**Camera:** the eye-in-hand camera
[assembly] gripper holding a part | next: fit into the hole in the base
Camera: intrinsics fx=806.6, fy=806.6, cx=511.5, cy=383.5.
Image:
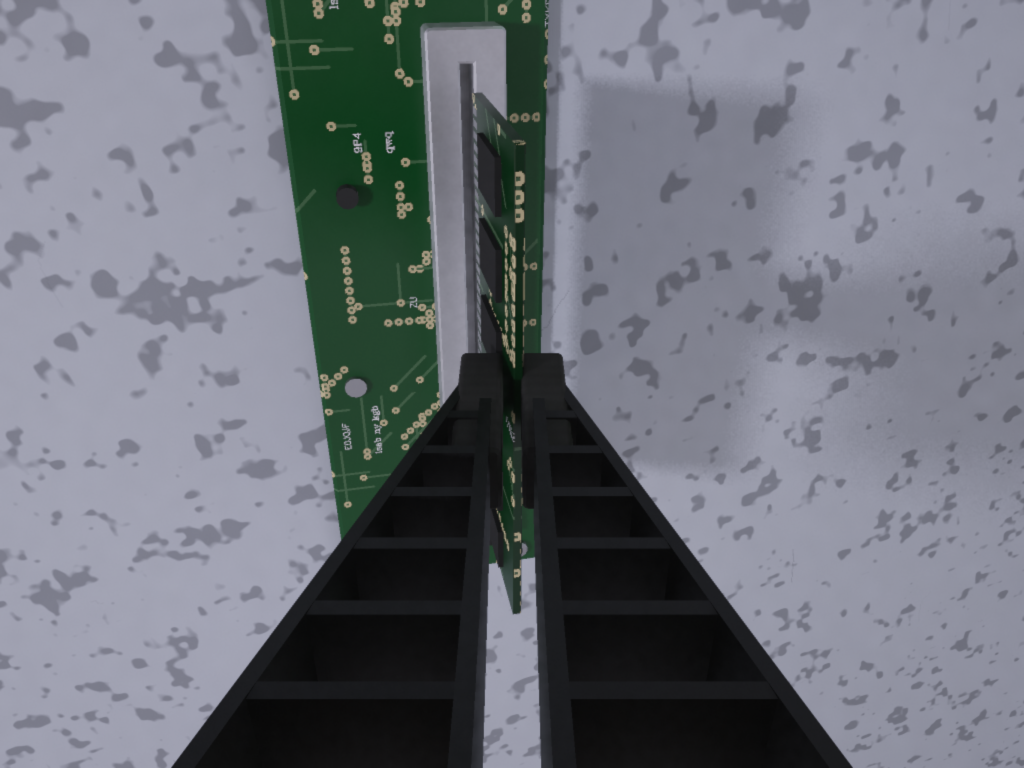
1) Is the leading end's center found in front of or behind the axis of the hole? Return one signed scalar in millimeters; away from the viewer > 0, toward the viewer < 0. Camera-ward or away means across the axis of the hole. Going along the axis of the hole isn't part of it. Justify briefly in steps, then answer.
Leading end at (481, 325), hole at (472, 292)
Gap along the axis ≈ 10.1 mm
Pushed straight in, it lands at (473, 303)
Its miss has a component of 10.6 px away from the viewer
Scale that way ≈ 4.44 px/mm
Offset = 10.6 / 4.44 = 2.4 mm
Answer: 2.4

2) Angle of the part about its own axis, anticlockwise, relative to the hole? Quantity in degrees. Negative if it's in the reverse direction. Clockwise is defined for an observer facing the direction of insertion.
0

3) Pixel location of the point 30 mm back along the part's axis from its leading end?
(513, 406)

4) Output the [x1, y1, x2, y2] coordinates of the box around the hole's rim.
[460, 71, 482, 462]

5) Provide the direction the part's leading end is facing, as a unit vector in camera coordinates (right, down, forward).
[-0.20, -0.50, 0.84]

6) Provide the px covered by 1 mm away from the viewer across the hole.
4.5

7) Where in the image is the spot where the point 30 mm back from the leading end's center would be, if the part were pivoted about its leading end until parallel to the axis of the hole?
(513, 406)
